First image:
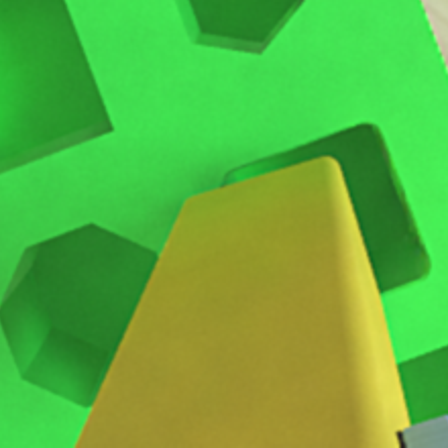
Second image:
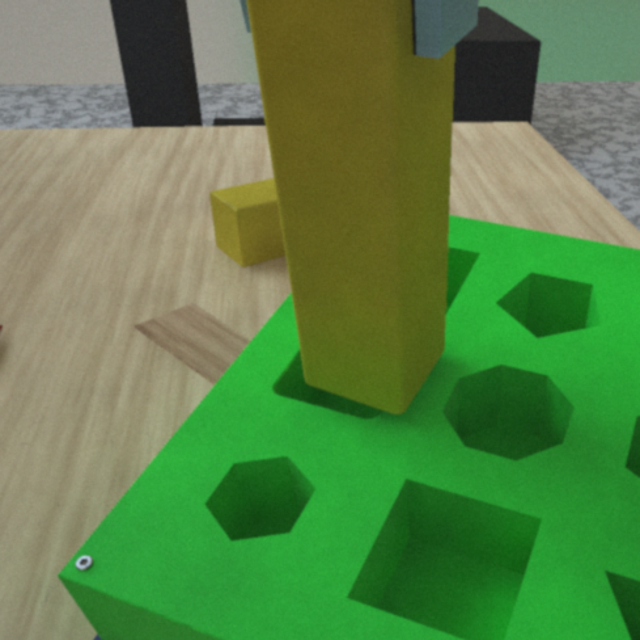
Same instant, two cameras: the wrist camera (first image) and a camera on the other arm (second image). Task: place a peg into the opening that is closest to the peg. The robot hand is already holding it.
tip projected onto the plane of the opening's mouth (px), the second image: [377, 373]
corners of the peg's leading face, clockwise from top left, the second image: [355, 321], [443, 348], [400, 415], [305, 383]
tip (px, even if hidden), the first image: [281, 253]
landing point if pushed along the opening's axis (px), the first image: [281, 248]
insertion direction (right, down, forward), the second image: [0.03, 0.72, 0.69]
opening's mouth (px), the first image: [325, 226]
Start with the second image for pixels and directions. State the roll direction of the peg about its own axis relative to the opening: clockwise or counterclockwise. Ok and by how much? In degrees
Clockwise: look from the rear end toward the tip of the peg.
clockwise, 4 degrees
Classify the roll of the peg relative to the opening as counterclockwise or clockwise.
clockwise
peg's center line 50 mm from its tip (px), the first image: [276, 341]
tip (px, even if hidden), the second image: [376, 365]
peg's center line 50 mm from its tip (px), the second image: [369, 246]
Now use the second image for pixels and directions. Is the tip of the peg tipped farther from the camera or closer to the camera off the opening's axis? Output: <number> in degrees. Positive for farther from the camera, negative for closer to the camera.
1
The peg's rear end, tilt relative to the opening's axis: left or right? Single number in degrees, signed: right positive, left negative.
1
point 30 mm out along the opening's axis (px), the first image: [333, 267]
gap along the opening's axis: 4 mm
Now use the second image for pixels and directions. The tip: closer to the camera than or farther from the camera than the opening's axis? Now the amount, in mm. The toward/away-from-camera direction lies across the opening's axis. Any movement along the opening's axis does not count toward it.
closer, 5 mm
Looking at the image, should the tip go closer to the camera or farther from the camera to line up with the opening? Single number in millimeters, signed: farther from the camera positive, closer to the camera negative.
5
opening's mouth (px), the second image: [345, 367]
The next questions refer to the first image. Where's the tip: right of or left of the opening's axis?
left
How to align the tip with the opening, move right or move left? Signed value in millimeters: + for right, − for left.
11
